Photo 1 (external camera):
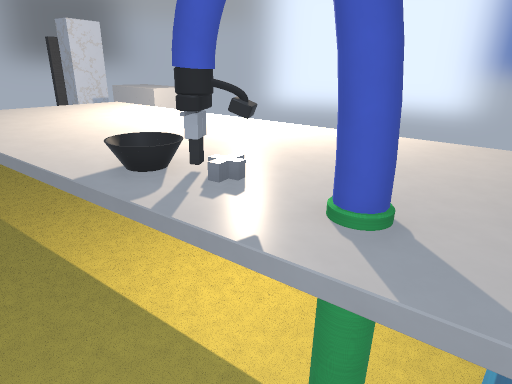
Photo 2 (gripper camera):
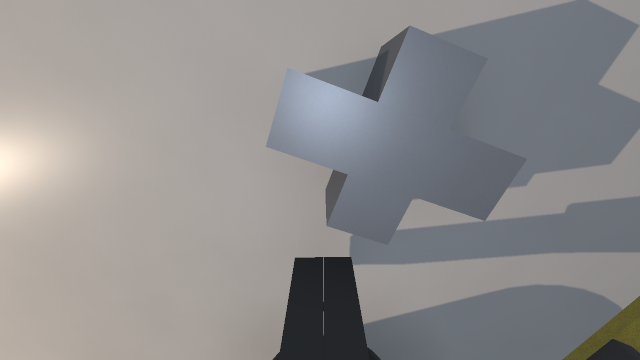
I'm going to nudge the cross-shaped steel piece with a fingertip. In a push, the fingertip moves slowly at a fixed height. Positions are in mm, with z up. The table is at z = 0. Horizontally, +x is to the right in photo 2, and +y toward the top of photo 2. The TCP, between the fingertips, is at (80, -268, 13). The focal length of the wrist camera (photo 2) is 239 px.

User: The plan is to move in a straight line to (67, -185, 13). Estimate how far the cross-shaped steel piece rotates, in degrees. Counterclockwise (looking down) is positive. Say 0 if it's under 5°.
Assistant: -48
